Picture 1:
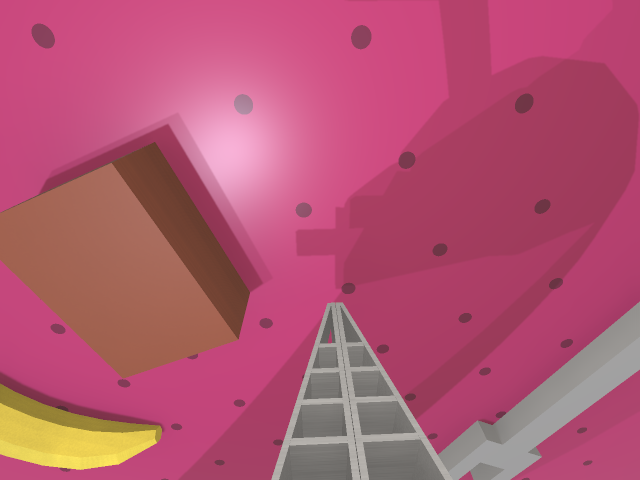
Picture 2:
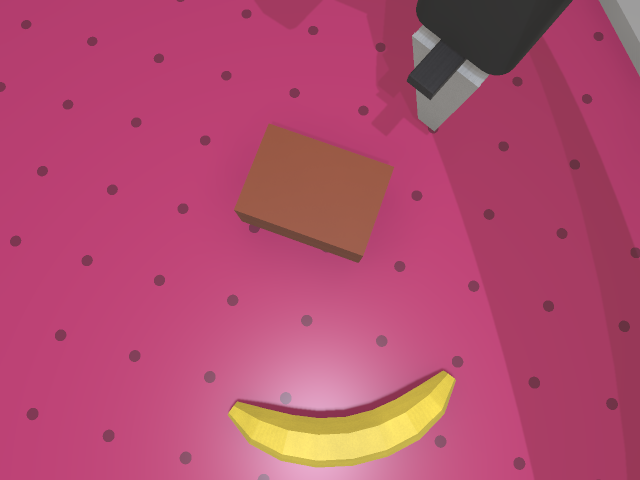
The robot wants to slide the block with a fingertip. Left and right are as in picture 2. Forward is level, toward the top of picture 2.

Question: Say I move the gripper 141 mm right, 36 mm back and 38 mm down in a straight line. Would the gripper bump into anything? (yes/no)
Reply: yes
